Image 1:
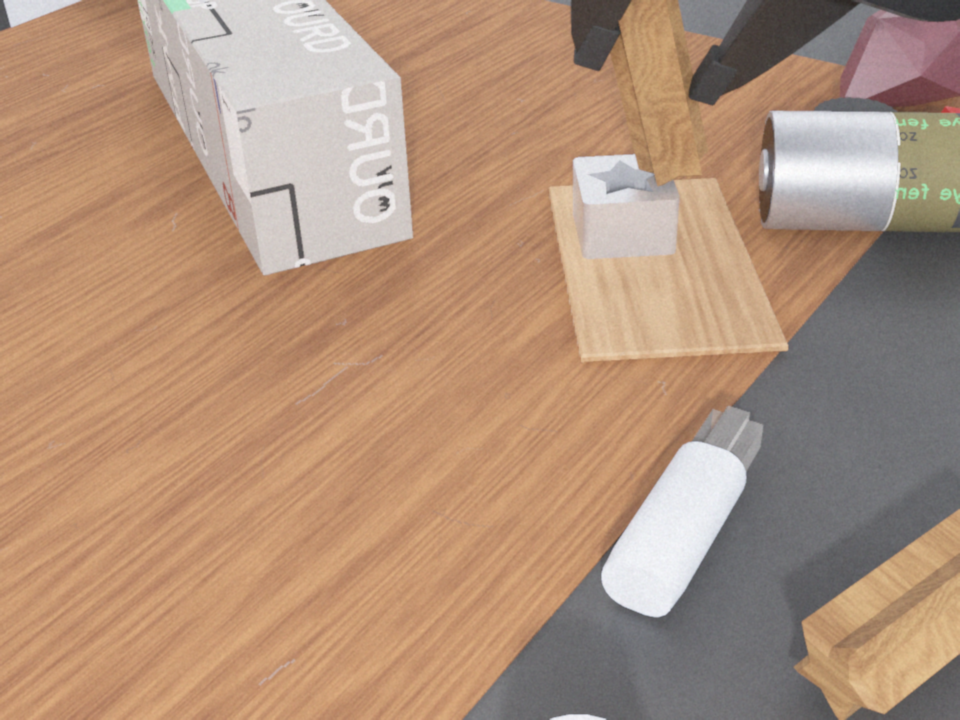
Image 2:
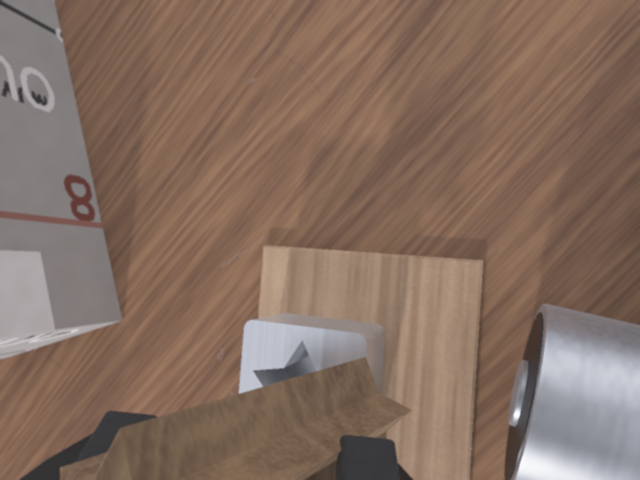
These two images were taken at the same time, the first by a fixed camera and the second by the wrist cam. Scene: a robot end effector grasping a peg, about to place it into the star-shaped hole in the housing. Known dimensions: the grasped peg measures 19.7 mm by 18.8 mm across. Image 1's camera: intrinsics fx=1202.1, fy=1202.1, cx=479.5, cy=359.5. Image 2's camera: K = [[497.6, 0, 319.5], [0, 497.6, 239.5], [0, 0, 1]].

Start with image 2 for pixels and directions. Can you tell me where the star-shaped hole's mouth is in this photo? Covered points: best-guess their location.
(298, 395)
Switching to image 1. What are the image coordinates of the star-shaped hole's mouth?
(625, 177)
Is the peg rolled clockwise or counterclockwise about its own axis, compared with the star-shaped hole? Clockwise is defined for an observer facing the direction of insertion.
Clockwise
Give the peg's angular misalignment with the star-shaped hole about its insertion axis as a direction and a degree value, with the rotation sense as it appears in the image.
clockwise 1.6 deg
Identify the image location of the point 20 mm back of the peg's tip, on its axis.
(661, 105)
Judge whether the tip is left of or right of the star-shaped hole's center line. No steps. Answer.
Right
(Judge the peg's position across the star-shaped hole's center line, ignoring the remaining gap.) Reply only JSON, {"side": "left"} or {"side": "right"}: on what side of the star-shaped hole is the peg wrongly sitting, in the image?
{"side": "right"}
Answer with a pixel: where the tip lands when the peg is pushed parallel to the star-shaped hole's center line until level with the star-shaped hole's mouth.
(675, 175)
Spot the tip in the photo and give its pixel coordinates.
(675, 169)
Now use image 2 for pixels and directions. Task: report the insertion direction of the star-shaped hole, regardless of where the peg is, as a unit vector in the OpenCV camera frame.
[0.33, 0.06, 0.94]
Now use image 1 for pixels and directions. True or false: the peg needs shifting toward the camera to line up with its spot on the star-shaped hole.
True
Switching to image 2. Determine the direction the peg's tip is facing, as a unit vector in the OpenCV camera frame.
[0.56, 0.06, 0.83]
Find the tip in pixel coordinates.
(363, 411)
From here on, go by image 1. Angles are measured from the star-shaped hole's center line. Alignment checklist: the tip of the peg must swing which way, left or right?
left
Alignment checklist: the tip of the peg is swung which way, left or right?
right
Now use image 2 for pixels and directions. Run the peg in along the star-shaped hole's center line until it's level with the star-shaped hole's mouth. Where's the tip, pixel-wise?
(366, 408)
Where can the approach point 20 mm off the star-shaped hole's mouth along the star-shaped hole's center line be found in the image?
(252, 424)
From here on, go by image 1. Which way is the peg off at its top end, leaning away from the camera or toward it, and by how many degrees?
Toward the camera, 3.5°
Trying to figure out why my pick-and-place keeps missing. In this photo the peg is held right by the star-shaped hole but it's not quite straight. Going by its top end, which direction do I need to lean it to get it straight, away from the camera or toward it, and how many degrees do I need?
Away from the camera, 3.5°
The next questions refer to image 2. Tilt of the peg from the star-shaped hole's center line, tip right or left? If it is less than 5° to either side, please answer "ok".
Right
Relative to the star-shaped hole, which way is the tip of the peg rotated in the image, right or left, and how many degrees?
Right, 14.7 degrees
